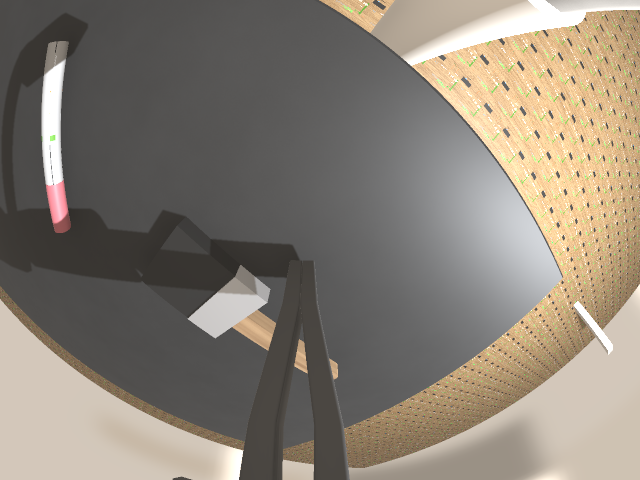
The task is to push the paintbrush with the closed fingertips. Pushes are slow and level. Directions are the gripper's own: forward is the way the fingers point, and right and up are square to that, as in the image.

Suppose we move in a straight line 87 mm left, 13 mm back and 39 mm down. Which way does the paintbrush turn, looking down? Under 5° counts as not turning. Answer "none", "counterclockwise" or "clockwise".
counterclockwise

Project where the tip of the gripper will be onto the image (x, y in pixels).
[190, 312]

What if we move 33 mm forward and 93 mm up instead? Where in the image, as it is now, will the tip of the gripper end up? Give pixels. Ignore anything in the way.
[298, 89]
